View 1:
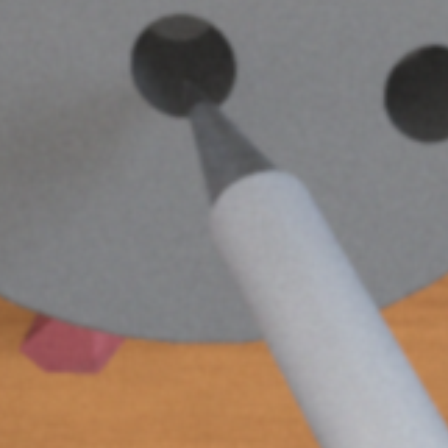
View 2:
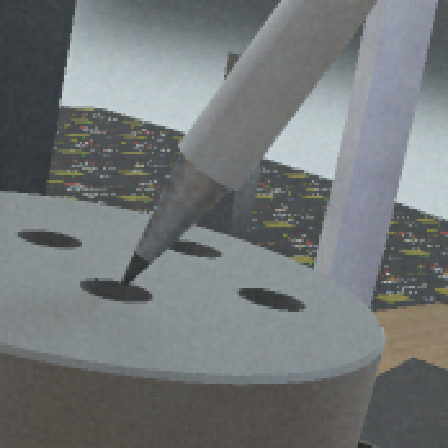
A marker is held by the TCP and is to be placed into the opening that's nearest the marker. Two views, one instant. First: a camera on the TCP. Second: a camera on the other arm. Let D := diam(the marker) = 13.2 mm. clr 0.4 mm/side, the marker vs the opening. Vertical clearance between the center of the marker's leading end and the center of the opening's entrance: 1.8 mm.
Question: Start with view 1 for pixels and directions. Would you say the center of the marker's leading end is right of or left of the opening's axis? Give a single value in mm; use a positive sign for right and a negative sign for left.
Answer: 0.2

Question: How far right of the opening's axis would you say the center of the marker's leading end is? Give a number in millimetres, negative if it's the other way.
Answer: 0.2
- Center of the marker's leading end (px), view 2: [123, 284]
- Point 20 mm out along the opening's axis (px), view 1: [188, 116]
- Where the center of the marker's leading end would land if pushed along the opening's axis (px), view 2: [121, 293]

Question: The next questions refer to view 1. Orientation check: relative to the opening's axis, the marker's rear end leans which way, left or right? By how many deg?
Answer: 15.4 degrees right

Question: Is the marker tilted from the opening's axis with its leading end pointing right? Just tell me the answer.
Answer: No

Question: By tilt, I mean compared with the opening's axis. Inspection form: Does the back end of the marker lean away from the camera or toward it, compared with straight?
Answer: The back end leans 19.7° away from the camera.

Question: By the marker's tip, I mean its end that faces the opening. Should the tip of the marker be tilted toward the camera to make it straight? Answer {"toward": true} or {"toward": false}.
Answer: {"toward": false}
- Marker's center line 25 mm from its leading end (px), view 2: [201, 177]
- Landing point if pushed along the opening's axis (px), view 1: [186, 79]
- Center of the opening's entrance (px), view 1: [183, 67]
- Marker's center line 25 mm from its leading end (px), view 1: [252, 202]
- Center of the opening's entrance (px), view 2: [116, 290]
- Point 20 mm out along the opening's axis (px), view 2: [135, 185]

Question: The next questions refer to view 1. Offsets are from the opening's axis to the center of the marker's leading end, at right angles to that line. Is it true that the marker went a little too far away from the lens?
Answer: Yes

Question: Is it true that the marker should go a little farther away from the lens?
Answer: No
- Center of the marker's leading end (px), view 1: [186, 83]

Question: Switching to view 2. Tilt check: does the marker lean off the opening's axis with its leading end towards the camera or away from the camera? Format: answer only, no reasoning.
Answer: Away

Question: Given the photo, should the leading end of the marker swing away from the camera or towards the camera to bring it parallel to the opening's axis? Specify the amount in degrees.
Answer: 6.7 degrees towards
